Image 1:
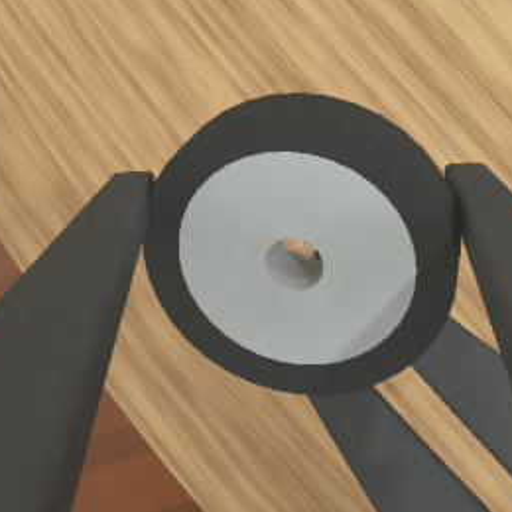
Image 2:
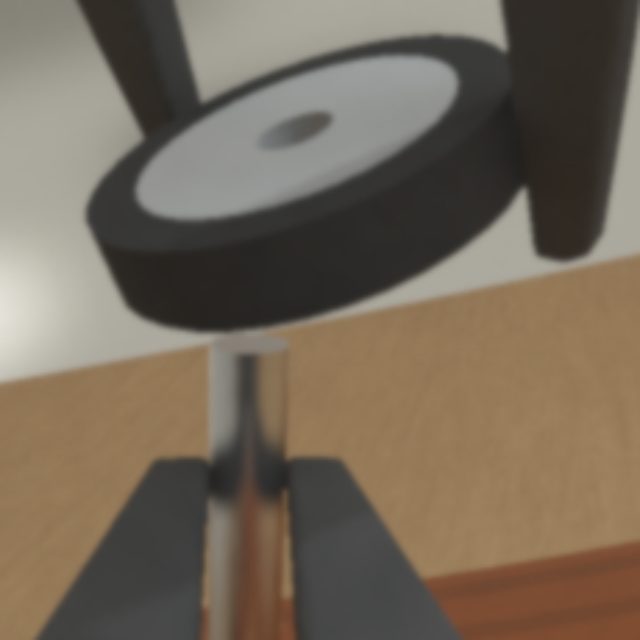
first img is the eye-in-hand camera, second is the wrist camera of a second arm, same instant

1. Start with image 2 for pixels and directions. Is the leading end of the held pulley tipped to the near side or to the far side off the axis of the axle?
far side

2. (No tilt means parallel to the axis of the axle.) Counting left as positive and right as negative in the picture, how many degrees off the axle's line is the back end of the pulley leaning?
21°

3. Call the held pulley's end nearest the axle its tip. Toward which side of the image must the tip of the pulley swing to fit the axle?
Left

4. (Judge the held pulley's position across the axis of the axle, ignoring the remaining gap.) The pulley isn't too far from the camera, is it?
Yes, it is.

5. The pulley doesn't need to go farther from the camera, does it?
No, it doesn't.

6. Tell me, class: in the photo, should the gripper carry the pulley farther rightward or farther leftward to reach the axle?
It should carry it farther leftward.
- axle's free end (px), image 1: (289, 274)
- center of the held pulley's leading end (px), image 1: (308, 236)
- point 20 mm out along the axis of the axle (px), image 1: (275, 283)
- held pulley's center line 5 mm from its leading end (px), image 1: (301, 250)
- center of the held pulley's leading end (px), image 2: (325, 210)
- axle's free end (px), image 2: (250, 343)
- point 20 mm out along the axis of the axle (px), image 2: (253, 154)
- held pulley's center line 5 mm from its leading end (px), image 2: (309, 169)
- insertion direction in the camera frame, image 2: [-0.01, 0.99, 0.13]
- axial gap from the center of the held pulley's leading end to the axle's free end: 14 mm
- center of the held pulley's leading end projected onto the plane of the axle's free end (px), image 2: (321, 338)
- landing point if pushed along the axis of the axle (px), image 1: (315, 234)
